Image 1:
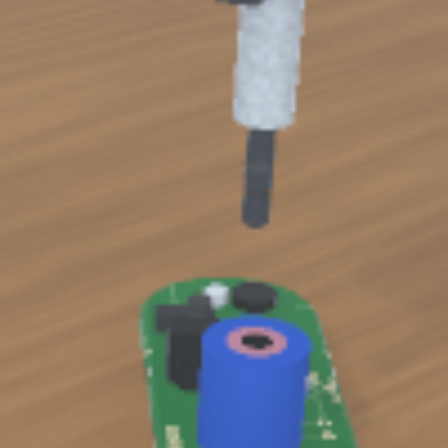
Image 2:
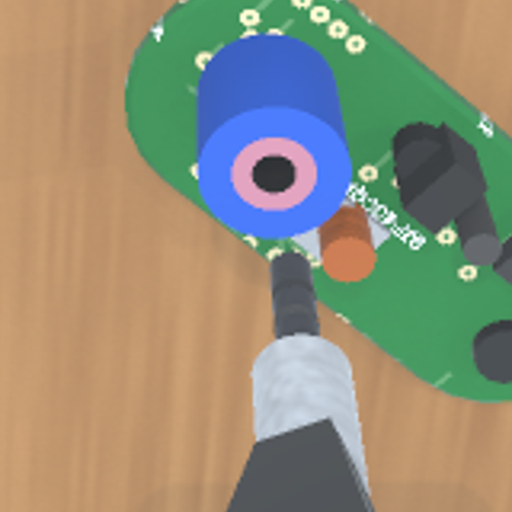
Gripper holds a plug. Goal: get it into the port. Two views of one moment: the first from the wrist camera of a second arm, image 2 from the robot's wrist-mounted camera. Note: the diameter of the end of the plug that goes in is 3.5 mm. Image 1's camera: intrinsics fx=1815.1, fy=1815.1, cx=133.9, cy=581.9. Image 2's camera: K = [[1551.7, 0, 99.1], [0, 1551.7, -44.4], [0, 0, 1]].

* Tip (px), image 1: (254, 224)
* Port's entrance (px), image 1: (256, 341)
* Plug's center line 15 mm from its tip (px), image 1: (263, 109)
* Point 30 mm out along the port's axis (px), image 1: (274, 123)
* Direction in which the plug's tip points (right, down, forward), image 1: [-0.03, 0.81, 0.58]
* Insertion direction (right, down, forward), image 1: [-0.03, 0.81, 0.58]
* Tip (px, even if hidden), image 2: (290, 265)
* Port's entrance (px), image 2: (274, 174)
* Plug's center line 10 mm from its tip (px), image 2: (298, 341)
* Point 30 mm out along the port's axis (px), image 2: (294, 384)
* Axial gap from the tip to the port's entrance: 17.1 mm
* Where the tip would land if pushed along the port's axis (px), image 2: (279, 158)
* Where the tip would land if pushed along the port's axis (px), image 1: (245, 344)
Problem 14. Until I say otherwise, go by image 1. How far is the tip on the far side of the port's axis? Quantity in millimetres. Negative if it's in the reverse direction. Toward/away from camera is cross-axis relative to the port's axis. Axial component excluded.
-1.1
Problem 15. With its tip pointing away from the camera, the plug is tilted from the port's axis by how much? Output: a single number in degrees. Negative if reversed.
0
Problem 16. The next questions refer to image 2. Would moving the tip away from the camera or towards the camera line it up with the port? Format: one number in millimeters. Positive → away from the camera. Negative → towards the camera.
1.7
